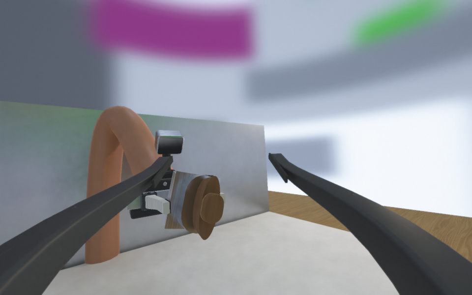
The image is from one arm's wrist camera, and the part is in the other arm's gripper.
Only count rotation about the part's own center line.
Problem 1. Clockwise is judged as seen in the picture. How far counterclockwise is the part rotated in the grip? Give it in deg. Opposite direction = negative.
-14
